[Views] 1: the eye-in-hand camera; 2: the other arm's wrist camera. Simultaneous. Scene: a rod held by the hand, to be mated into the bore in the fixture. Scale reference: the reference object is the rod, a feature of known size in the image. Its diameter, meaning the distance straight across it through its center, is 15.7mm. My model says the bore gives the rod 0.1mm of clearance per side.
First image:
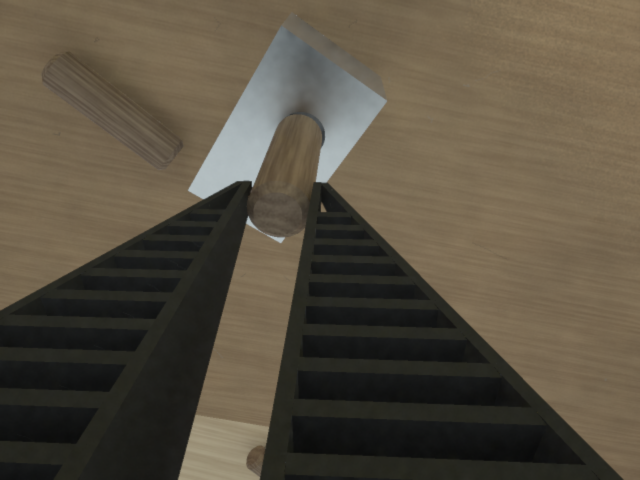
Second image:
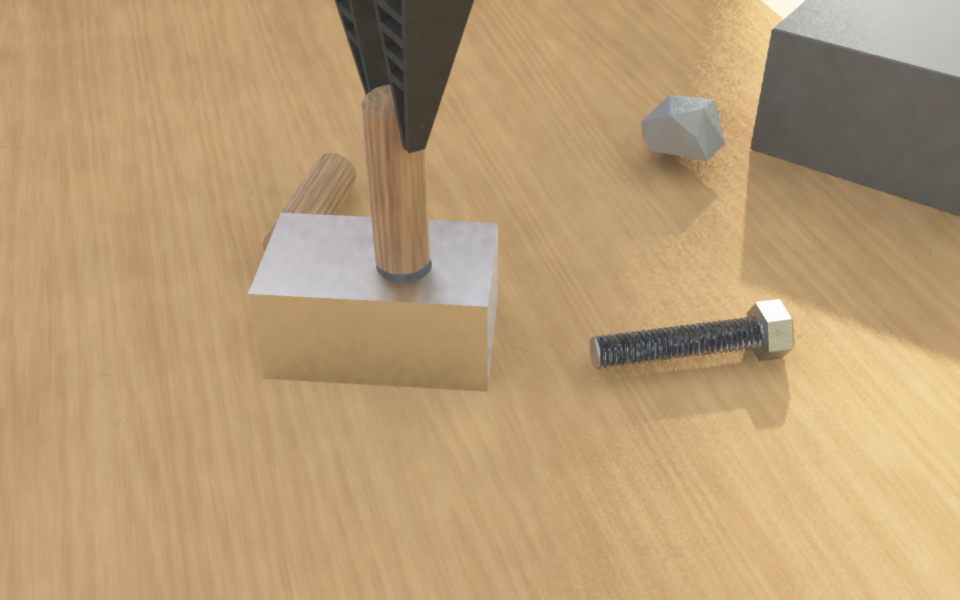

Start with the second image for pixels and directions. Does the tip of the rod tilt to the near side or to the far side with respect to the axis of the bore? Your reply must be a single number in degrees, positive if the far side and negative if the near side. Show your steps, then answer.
Tip at (403,263)
50 mm back along its center line: (392,106)
If it were straight, that would be at (394,107)
The difference has a component of 0.8 px to the far side
At about 1.91 px/mm, that's 0.8 / 1.91 = 0.4 mm
Its rear end leans asin(0.4 / 50) = 0° that way
Final answer: 0
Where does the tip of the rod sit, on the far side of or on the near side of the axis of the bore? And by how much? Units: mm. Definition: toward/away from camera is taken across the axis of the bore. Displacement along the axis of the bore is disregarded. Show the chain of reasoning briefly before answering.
The second image: tip at (403,263), bore at (404,265)
The first image: tip at (299,135), bore at (301,135)
Let g be the gap along the axis, d the offset away from the second image's camera, and s the offset to the right in the second image
s ≈ -0.3 mm
In the second image it looks 0.6 mm out along the axis: 0.8 g + 0.6 d = 0.6
In the first image it looks -0.8 mm across the axis (right is positive): -0.98 d + 0.17 s = -0.8
Solving: g = 0.2 mm, d = 0.8 mm
Final answer: far side, 0.8 mm
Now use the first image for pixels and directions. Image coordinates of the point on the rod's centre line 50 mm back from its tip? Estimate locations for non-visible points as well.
(279,207)
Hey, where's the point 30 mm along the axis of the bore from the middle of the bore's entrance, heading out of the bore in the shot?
(293,172)
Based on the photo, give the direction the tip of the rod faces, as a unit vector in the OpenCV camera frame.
[0.06, -0.54, 0.84]
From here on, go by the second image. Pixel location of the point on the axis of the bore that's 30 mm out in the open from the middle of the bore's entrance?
(399,175)
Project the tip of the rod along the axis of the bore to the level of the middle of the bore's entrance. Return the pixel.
(403,263)
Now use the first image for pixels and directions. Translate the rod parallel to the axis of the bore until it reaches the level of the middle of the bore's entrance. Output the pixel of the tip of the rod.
(299,135)
